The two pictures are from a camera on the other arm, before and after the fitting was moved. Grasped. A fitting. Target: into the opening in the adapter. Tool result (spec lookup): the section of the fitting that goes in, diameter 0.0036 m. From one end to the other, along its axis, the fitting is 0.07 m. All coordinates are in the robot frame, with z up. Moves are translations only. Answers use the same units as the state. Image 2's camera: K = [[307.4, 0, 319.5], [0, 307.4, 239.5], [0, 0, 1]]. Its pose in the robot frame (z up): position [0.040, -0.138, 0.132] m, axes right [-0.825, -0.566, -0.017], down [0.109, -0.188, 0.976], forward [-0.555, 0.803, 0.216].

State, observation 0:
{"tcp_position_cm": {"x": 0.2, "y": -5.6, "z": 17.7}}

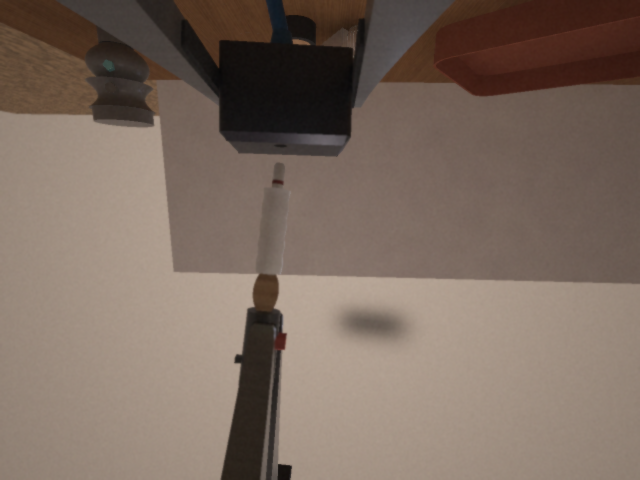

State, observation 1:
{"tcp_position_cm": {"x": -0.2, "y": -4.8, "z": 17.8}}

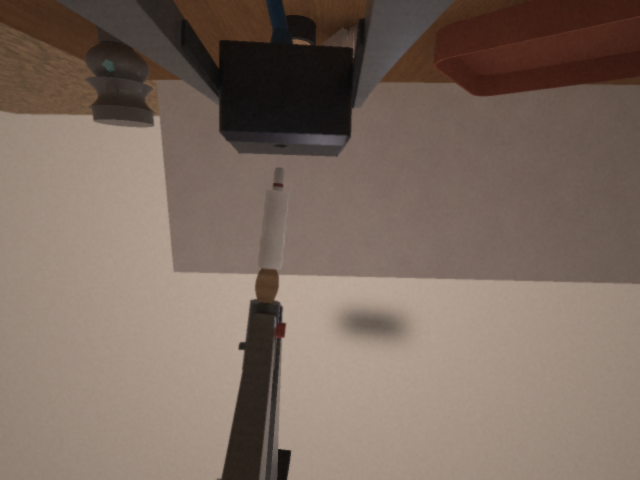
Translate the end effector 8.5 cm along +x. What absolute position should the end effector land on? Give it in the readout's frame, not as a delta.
{"x": 8.3, "y": -4.8, "z": 17.8}
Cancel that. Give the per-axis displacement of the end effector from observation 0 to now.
{"x": -0.4, "y": 0.8, "z": 0.1}
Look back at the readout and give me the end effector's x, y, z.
{"x": -0.2, "y": -4.8, "z": 17.8}
